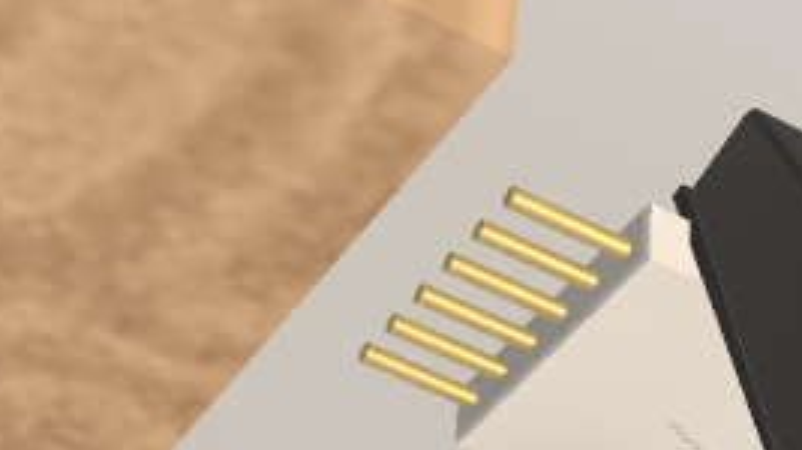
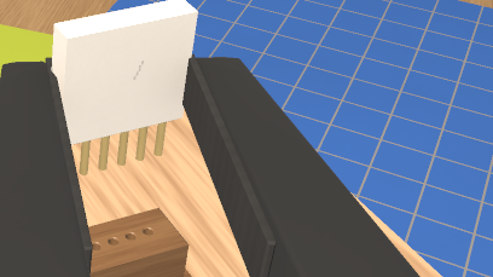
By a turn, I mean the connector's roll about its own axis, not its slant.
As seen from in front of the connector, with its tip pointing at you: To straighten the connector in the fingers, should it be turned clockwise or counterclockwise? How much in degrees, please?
counterclockwise, 19°
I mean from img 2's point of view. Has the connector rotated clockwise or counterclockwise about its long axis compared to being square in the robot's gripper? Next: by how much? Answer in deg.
counterclockwise, 19°
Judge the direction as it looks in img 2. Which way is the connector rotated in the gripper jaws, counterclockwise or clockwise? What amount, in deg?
counterclockwise, 19°
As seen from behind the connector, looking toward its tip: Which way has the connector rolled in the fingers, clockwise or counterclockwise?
counterclockwise
